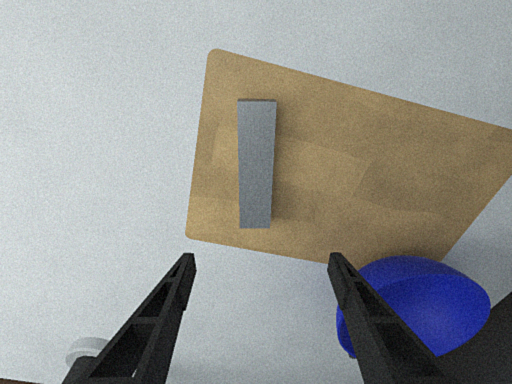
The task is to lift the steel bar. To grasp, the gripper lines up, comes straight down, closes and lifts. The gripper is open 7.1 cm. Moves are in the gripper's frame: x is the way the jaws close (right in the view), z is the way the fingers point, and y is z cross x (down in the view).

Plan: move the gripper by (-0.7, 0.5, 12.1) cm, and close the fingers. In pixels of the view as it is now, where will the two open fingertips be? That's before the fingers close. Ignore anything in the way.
(215, 175) and (287, 175)

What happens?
The fingers miss it, and close on air.
